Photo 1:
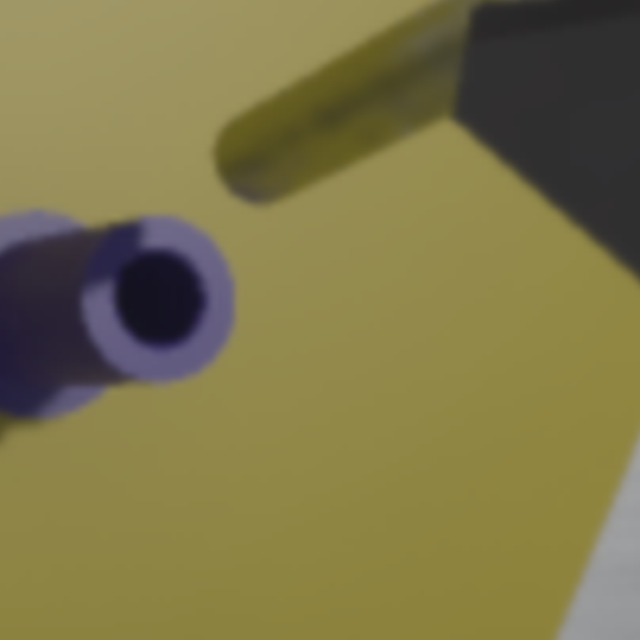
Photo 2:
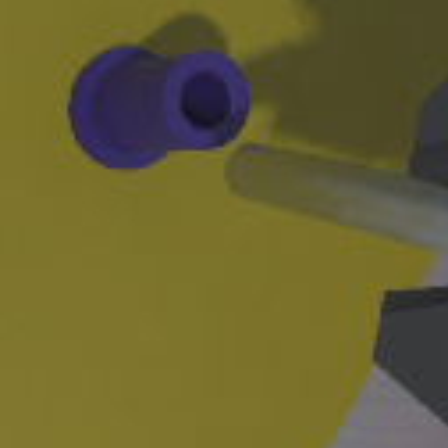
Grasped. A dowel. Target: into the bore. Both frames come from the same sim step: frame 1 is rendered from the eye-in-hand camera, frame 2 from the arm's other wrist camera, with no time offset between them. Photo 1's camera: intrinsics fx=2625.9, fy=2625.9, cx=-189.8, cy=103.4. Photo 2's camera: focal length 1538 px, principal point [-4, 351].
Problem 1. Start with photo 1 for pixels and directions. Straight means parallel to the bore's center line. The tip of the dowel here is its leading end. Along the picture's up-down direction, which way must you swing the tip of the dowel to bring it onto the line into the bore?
Upward
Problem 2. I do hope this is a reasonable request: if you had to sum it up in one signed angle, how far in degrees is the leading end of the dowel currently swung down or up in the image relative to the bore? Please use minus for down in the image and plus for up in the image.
-8°
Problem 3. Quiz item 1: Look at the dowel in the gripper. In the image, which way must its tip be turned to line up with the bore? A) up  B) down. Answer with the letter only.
A
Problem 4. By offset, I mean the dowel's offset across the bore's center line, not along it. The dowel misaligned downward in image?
No
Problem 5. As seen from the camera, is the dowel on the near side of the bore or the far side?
far
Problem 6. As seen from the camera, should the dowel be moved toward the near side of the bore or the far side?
near
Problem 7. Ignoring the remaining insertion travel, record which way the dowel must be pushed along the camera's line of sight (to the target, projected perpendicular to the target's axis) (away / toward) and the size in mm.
Toward, 2.2 mm
